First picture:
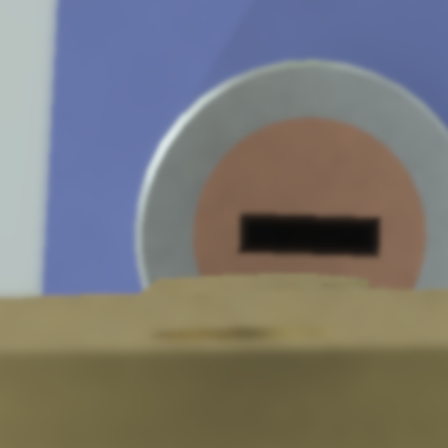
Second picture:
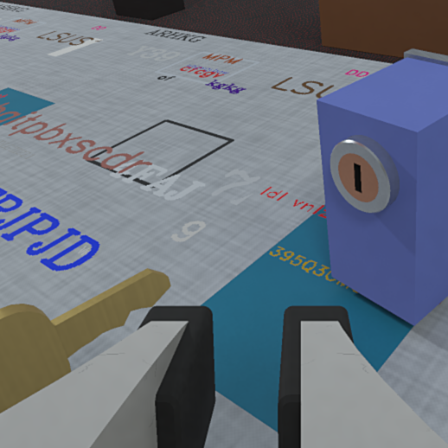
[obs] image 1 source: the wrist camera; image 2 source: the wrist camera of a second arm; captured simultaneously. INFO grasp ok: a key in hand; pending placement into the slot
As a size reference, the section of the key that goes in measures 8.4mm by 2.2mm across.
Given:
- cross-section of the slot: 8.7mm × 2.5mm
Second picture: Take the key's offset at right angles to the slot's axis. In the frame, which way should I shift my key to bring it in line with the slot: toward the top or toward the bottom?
bottom

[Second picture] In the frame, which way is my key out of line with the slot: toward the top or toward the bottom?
top

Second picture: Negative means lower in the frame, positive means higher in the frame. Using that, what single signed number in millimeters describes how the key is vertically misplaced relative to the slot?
+3 mm

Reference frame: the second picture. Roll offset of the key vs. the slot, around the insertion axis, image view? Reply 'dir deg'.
ccw 3

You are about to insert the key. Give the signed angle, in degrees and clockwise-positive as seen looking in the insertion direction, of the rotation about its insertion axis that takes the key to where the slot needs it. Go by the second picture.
+3°

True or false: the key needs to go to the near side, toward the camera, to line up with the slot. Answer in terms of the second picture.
False

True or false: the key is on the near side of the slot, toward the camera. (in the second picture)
True
